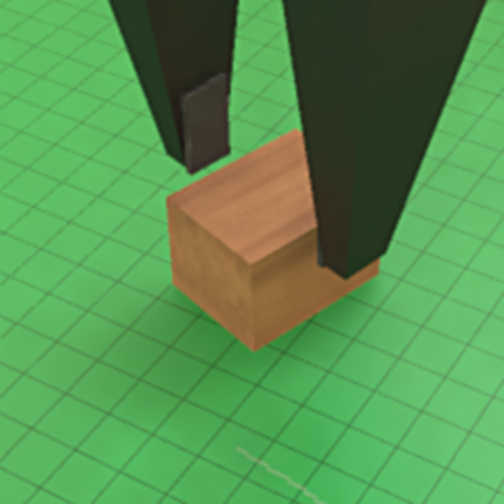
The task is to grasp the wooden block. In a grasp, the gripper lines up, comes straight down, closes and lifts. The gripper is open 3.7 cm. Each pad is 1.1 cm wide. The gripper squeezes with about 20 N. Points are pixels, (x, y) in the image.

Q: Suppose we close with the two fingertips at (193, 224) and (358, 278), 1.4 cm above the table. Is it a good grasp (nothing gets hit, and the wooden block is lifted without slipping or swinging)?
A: No.
